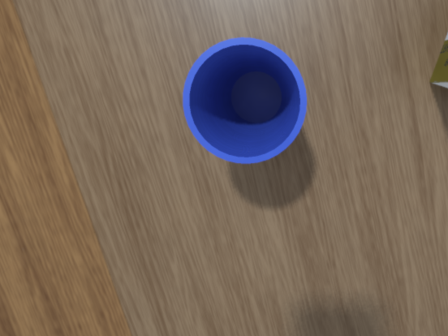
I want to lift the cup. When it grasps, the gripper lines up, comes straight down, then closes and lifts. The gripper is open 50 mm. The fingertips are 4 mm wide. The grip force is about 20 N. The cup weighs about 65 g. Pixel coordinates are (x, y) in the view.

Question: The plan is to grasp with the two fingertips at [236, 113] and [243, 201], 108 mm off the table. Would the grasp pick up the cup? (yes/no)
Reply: yes
